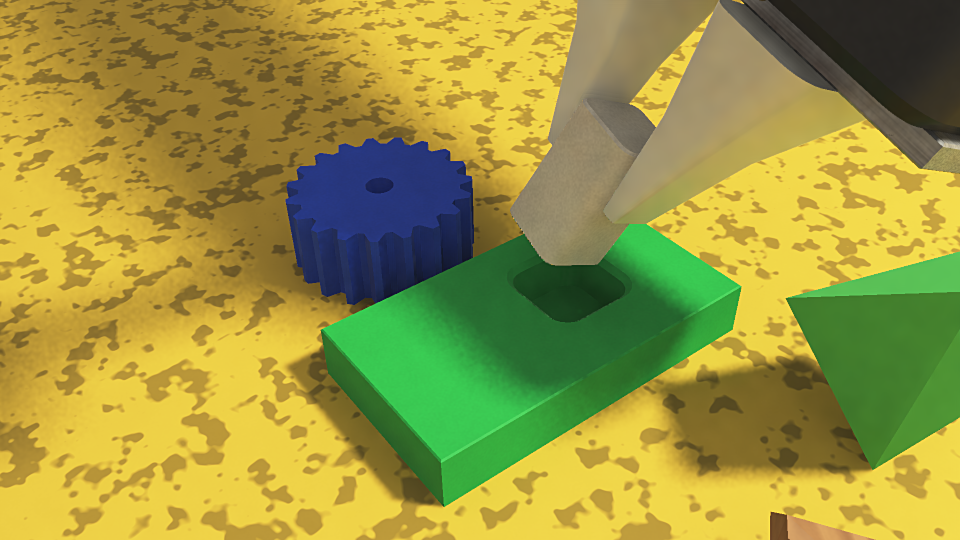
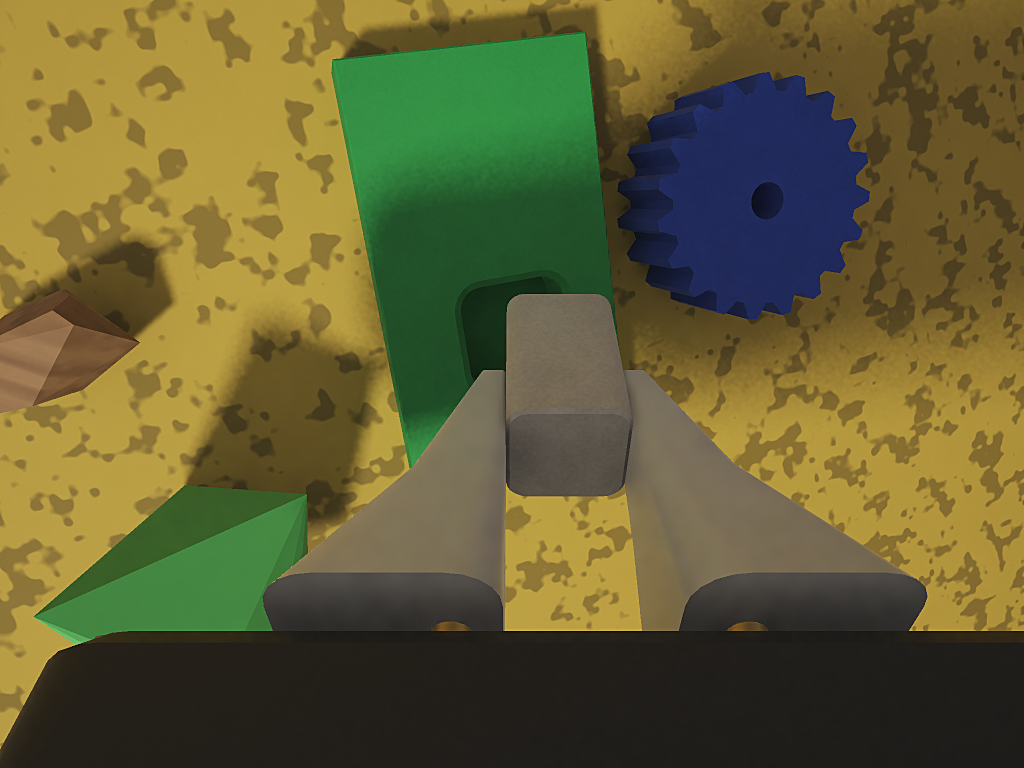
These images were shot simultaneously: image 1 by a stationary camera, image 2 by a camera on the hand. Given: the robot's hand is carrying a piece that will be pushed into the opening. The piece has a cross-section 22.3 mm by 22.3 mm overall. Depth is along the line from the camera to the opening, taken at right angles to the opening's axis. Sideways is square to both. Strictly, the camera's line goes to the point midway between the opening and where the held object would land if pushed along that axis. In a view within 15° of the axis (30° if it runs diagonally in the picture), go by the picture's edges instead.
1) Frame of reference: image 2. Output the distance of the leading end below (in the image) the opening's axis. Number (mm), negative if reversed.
-4.6
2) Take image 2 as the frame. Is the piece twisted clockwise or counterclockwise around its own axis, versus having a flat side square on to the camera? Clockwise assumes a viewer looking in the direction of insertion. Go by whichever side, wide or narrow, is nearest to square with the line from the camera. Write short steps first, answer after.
Across its leading end, its midline runs from (510, 335) to (604, 335)
Square to the camera, that would run from (510, 339) to (604, 330)
So it's rolled about 6° clockwise
Final answer: clockwise
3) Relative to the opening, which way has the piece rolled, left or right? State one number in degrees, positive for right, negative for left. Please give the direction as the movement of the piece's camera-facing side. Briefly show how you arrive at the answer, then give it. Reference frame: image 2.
Across its leading end, its midline runs from (510, 335) to (604, 335)
Matched to the opening, that would run from (510, 338) to (604, 331)
So it's rolled about 5° right
Final answer: 5
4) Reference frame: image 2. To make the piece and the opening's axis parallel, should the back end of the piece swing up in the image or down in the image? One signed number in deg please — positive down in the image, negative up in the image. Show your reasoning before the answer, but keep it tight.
Leading end at (557, 335)
30 mm back along its center line: (565, 427)
If it were straight, that would be at (608, 363)
The difference has a component of 77.9 px down in the image
At about 5.4 px/mm, that's 77.9 / 5.4 = 14.4 mm
Its back end leans asin(14.4 / 30) = 29° that way, so its leading end points up in the image
Final answer: -29
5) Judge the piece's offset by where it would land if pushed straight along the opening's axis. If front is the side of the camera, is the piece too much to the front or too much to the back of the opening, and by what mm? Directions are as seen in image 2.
Too much to the back, 3.7 mm.
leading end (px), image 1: (553, 237)
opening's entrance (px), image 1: (569, 280)
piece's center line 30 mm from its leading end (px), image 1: (615, 152)
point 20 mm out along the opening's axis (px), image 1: (572, 221)
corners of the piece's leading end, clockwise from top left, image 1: (506, 209), (561, 211), (600, 264), (545, 265)
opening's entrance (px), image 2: (518, 335)
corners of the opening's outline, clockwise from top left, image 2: (458, 292), (562, 273), (574, 375), (475, 396)
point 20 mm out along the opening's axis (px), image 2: (543, 351)
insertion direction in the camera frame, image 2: [-0.25, -0.24, 0.94]
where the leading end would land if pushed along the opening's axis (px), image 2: (541, 326)
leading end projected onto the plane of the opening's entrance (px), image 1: (552, 271)
